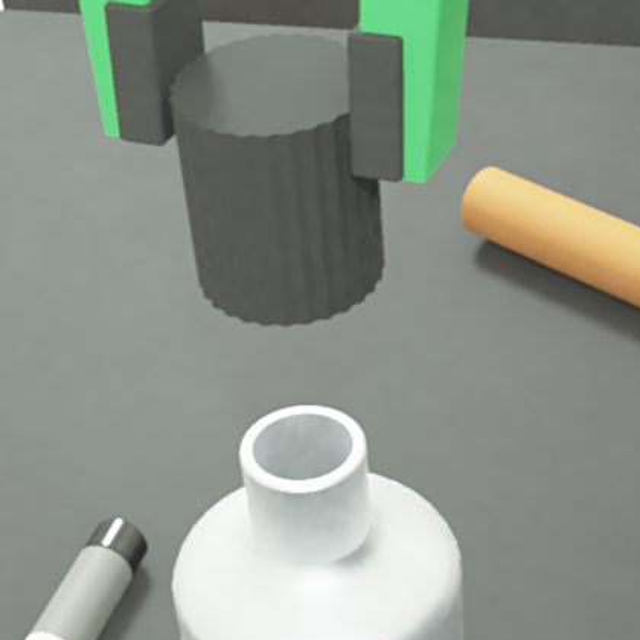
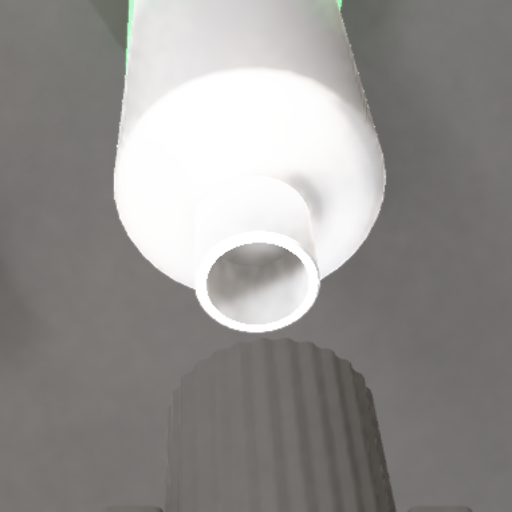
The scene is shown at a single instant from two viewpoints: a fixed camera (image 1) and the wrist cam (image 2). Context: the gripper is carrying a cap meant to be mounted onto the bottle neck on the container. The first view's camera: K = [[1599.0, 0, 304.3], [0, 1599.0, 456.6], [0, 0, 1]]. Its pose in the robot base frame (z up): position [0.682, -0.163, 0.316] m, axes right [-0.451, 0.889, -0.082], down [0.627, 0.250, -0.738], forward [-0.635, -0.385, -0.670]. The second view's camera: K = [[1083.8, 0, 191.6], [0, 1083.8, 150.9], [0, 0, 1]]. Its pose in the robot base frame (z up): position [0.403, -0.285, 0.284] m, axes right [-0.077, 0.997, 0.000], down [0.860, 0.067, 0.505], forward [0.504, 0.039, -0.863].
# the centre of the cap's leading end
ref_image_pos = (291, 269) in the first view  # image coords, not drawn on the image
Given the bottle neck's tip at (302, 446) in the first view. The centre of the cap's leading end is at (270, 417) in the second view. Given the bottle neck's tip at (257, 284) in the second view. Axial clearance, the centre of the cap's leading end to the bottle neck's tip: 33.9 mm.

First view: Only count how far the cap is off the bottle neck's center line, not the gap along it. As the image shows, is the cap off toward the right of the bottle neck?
Yes

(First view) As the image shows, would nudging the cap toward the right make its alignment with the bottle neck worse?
Yes

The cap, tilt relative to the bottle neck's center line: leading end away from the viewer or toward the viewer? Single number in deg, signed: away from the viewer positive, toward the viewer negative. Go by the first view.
0.0

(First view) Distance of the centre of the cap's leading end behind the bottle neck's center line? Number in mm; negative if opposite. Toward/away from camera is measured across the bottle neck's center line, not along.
+2.6

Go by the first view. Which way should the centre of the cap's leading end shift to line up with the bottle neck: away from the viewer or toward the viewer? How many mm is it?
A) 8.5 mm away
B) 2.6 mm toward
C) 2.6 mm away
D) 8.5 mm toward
B

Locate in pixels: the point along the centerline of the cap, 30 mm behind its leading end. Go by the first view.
(272, 95)

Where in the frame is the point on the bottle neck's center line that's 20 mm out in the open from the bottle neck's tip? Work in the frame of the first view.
(291, 351)

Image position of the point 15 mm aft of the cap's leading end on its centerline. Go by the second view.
(278, 503)

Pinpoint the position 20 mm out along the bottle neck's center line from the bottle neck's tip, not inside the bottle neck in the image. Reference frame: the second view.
(264, 365)

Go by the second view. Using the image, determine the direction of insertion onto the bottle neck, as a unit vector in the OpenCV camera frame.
[0.00, -0.51, 0.86]

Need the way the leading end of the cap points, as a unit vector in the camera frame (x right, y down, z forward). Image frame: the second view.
[0.00, -0.51, 0.86]

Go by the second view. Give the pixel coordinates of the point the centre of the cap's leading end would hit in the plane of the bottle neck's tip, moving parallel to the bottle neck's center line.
(258, 270)

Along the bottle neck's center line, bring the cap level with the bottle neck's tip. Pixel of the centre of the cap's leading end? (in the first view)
(309, 434)
